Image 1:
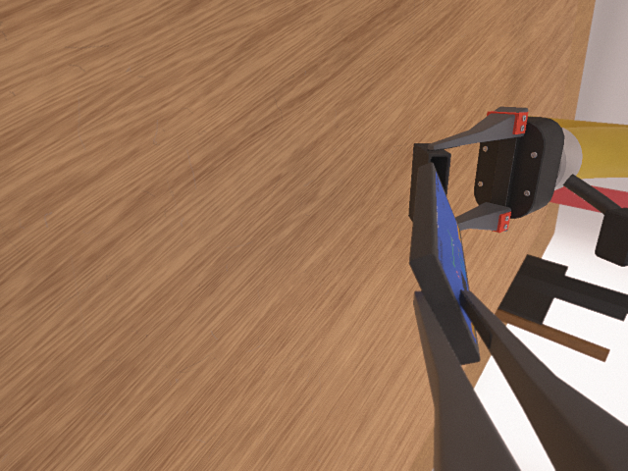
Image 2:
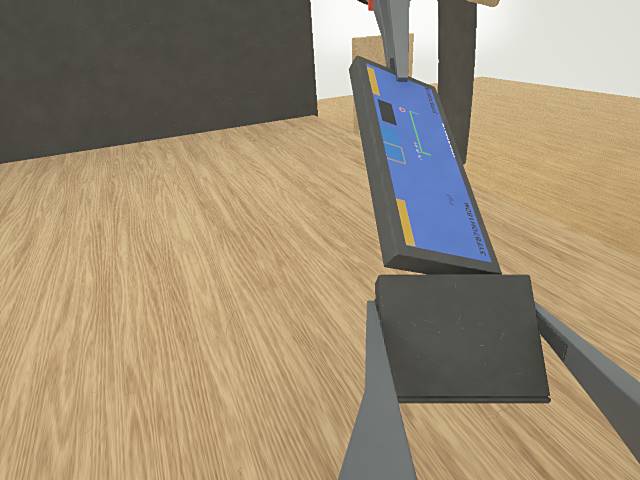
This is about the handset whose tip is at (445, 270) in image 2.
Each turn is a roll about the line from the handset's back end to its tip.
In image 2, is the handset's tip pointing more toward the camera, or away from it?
toward
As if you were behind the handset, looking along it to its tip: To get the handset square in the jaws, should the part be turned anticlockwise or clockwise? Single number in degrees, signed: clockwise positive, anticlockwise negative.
27
